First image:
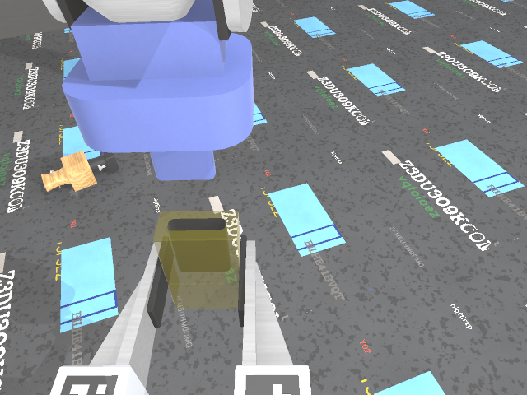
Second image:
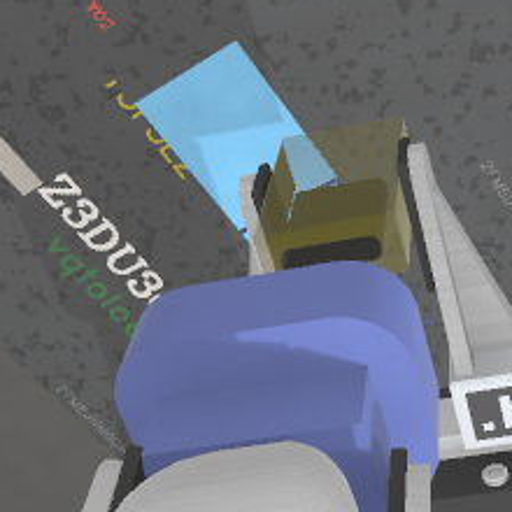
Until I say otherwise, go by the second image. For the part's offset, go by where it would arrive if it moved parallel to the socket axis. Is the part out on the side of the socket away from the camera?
No

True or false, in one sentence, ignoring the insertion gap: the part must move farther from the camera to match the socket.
True, it must move farther from the camera.

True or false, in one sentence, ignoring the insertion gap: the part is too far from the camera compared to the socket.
False, it is not too far from the camera.

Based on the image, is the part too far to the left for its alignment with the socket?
Yes
